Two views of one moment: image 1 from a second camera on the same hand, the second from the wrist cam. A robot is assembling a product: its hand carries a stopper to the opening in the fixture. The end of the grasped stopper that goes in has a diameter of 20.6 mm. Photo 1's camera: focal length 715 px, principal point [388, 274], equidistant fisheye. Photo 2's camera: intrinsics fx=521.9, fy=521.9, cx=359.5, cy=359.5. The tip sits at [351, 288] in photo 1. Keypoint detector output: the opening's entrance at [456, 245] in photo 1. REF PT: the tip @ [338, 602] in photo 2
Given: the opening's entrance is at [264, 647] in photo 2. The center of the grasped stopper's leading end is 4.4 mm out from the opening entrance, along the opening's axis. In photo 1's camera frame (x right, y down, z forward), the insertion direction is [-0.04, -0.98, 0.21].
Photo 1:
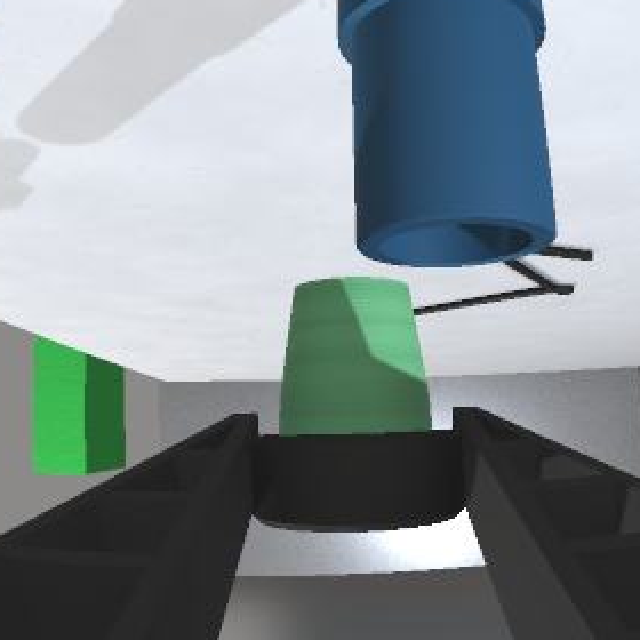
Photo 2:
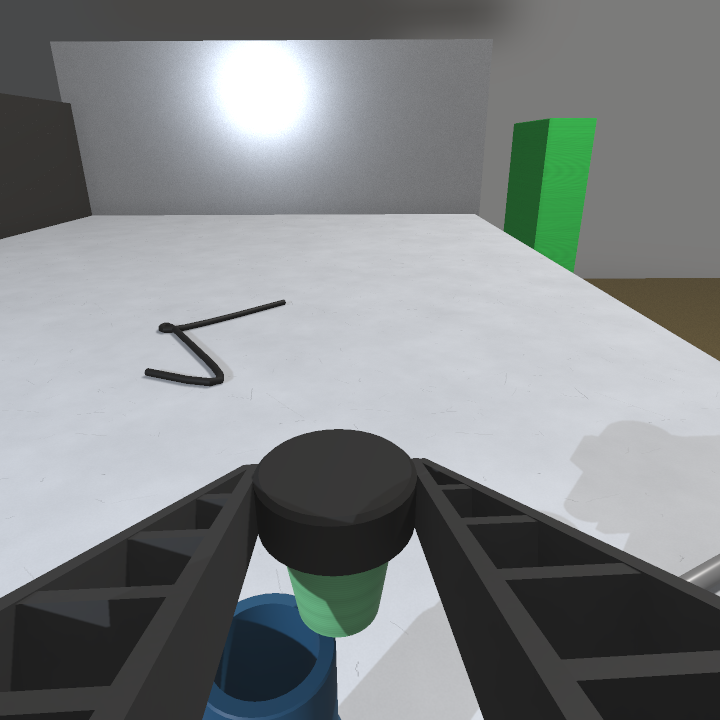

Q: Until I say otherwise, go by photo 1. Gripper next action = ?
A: Move the stopper 14.8 mm right and 4.7 mm closer to the camera. Then slide it straight in.
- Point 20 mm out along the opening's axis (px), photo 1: [465, 394]
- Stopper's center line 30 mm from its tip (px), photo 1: [358, 504]
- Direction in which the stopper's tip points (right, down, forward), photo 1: [-0.04, -0.98, 0.21]
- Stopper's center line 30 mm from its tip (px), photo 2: [335, 476]
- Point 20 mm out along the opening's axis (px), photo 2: [256, 567]
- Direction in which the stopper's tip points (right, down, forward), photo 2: [0.00, 0.93, 0.38]
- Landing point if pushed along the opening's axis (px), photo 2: [339, 618]
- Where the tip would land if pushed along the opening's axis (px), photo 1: [350, 258]
